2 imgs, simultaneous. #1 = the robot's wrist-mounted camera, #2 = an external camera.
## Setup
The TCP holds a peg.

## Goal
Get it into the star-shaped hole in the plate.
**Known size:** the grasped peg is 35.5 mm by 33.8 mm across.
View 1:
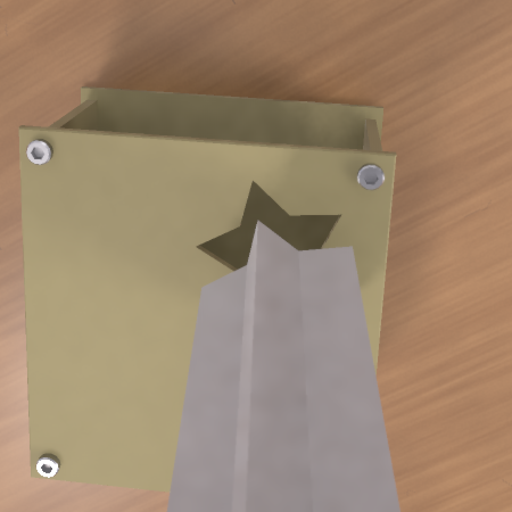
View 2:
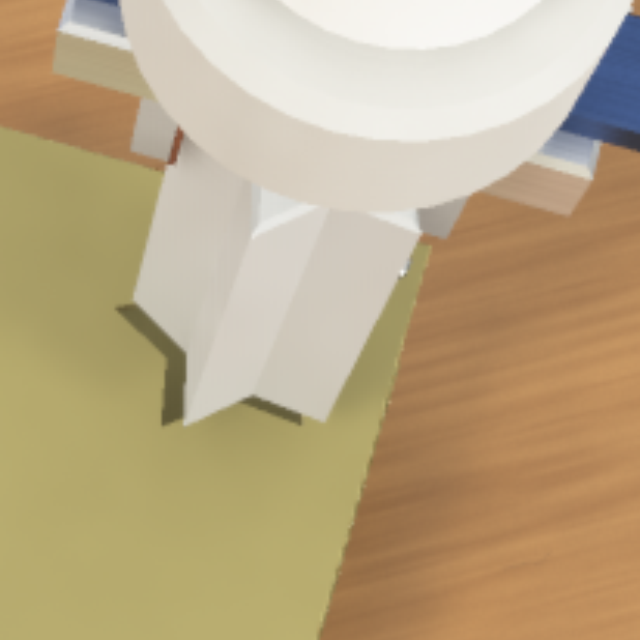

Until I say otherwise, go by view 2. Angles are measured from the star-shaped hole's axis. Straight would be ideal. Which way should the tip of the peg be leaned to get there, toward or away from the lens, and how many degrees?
Toward the lens, 9°

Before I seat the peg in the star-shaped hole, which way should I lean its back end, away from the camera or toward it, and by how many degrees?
Away from the camera, by 9 degrees.

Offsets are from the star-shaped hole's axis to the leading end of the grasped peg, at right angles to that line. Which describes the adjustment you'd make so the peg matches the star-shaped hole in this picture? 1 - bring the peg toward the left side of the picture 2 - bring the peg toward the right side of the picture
1

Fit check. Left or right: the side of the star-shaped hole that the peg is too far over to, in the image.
Right

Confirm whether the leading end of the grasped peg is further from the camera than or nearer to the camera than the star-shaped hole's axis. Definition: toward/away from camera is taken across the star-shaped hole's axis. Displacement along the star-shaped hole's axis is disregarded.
Nearer

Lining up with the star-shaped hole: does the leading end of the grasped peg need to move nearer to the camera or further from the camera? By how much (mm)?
Further, 3.3 mm

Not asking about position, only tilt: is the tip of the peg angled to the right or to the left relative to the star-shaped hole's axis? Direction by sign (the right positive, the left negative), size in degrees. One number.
-4

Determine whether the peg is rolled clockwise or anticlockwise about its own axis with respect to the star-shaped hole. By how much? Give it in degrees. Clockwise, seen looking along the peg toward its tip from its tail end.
Anticlockwise, 2 degrees

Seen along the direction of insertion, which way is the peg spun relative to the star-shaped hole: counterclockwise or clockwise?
It's spun counterclockwise.
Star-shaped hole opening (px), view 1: (273, 253)
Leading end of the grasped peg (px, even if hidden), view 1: (283, 284)
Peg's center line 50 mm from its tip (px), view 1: (287, 482)
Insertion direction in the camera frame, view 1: [0.08, -0.21, 0.97]
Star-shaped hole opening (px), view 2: (228, 339)
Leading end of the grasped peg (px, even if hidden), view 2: (246, 334)
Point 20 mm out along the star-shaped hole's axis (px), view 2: (237, 279)
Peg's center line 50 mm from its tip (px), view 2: (290, 221)
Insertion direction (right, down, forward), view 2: [-0.05, 0.43, 0.90]
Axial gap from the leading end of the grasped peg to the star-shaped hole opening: 9.1 mm
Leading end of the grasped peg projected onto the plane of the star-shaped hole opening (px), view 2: (242, 360)
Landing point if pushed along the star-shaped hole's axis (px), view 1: (286, 265)
